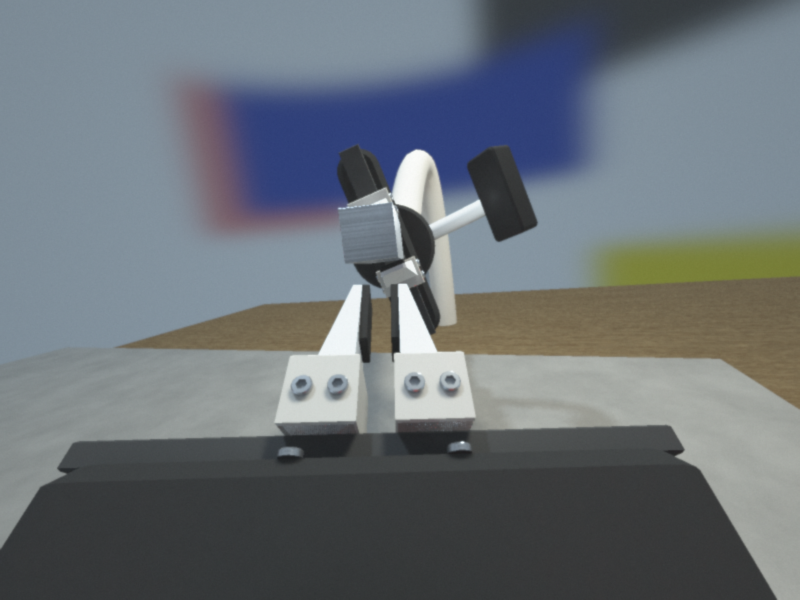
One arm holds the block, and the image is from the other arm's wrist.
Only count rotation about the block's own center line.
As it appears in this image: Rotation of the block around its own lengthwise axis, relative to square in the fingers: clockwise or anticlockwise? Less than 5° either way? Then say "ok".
Clockwise
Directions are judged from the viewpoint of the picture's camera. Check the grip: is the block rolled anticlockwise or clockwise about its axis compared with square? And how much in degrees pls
Clockwise, 16°
